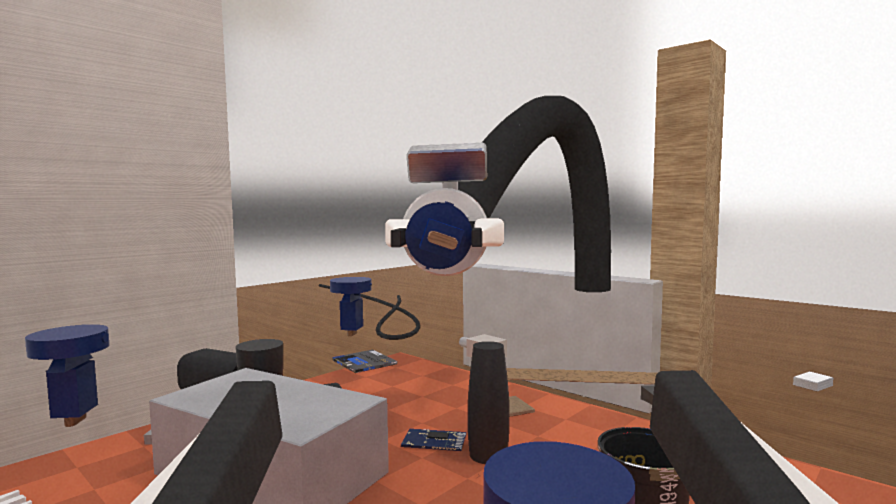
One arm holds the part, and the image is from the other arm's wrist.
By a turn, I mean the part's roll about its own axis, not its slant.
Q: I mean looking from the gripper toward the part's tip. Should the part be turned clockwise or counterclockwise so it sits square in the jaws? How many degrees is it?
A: 19° clockwise
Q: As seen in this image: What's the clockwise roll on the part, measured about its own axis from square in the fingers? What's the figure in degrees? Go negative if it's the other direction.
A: +19
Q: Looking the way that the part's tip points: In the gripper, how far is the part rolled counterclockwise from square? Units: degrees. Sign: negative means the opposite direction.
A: +19
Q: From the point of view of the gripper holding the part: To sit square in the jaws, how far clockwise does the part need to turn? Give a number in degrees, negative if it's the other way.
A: +19
